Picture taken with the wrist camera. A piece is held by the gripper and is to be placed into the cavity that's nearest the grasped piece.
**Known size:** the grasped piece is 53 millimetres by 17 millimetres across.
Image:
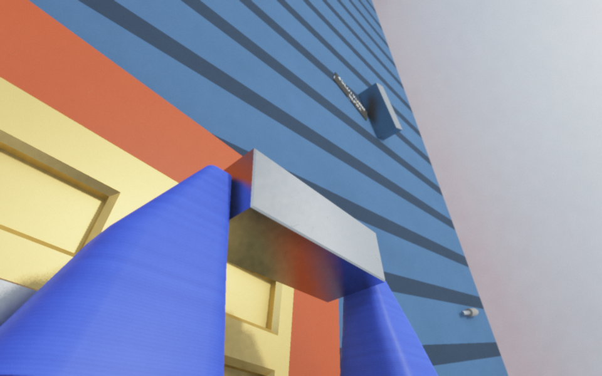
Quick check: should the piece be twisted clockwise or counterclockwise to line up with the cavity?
clockwise
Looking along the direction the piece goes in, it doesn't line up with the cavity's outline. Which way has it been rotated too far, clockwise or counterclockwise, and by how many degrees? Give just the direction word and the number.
counterclockwise 5
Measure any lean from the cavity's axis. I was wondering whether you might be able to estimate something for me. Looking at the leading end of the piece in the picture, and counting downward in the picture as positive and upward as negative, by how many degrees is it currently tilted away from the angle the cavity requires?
+2°
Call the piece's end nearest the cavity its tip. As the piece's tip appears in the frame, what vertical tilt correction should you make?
Tip tilted up
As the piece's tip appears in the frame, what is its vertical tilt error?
Tip tilted down
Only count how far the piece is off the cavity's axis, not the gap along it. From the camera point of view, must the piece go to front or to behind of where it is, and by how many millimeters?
To behind, 6.7 mm
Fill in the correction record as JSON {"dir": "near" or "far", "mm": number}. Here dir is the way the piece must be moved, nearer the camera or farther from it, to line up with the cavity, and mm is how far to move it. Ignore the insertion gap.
{"dir": "far", "mm": 6.7}
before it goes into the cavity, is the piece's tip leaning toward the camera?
yes
